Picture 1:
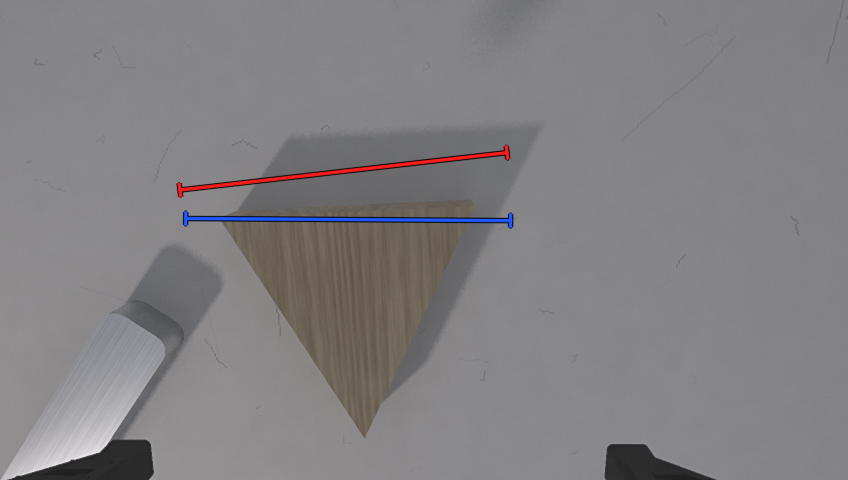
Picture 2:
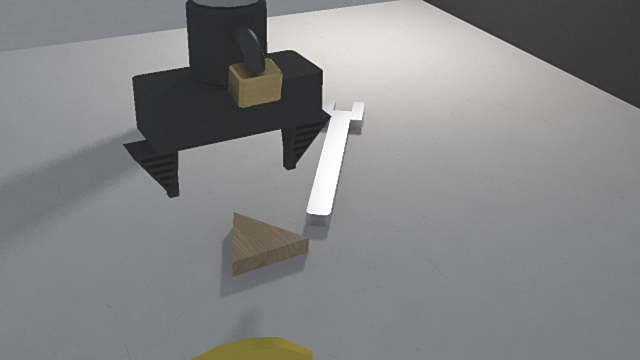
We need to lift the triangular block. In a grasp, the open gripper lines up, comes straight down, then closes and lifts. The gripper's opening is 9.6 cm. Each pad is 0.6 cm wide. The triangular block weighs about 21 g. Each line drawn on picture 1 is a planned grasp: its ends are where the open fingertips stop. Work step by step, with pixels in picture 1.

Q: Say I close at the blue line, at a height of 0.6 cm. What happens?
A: Open fingertips: [185, 218] and [510, 220]
Way in: clear.
The fingers overlap it by 0.9 cm from their tips.
Width at the pads: 7.0 cm
Once gripped, the pads press on it about 10° from head-on.
Weight: about 21 g
Center of mass: [356, 285], 2.2 cm horizontally from the middle of where it's gripped
The pads can hold that.
Answer: It's held firmly, and lifts cleanly.
